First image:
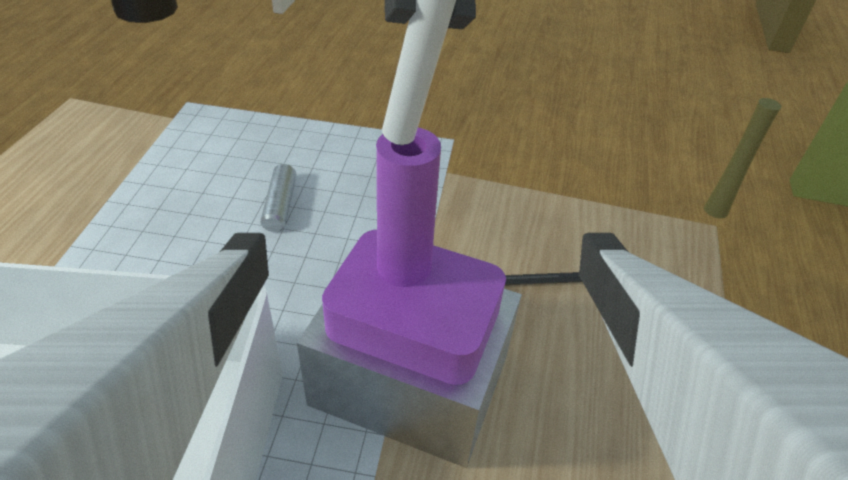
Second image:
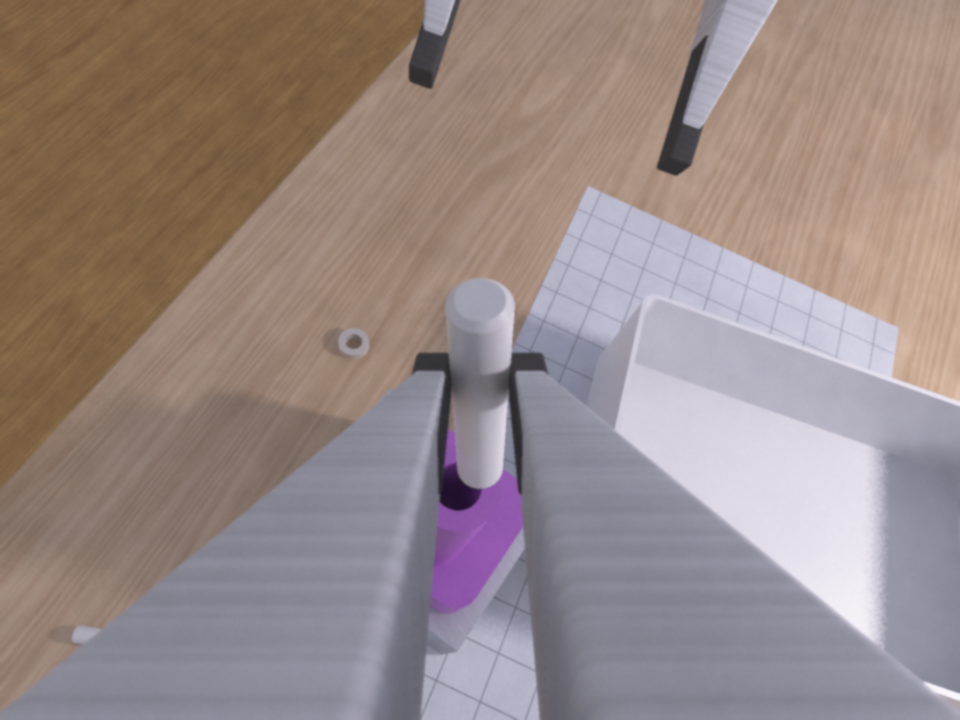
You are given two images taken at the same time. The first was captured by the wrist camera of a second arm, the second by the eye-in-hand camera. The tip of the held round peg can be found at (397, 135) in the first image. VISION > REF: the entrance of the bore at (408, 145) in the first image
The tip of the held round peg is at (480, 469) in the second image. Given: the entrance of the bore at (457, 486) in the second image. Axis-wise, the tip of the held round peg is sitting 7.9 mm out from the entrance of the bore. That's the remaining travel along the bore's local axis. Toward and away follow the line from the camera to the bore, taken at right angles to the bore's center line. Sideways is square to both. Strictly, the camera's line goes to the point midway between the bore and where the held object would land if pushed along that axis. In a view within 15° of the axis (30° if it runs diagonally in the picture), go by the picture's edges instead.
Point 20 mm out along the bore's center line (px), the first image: (410, 104)
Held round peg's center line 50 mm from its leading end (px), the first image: (427, 26)
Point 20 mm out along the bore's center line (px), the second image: (467, 468)
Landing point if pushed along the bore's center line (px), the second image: (475, 476)
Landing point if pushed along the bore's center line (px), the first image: (397, 151)
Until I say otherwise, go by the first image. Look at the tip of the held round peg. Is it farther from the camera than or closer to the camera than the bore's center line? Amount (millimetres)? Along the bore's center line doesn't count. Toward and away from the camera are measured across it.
Closer, 4.6 mm
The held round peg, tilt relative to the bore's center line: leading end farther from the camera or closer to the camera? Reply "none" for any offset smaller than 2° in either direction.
Farther
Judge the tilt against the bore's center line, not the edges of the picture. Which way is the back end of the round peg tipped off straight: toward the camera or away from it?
The back end is tipped toward the camera.
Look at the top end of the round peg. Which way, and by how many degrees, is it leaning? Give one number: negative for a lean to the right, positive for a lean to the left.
-11°
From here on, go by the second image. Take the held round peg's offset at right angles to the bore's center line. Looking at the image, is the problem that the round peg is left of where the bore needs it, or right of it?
It's right of it.
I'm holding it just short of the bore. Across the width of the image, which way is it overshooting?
To the right.
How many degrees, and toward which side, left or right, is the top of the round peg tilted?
12 degrees, left
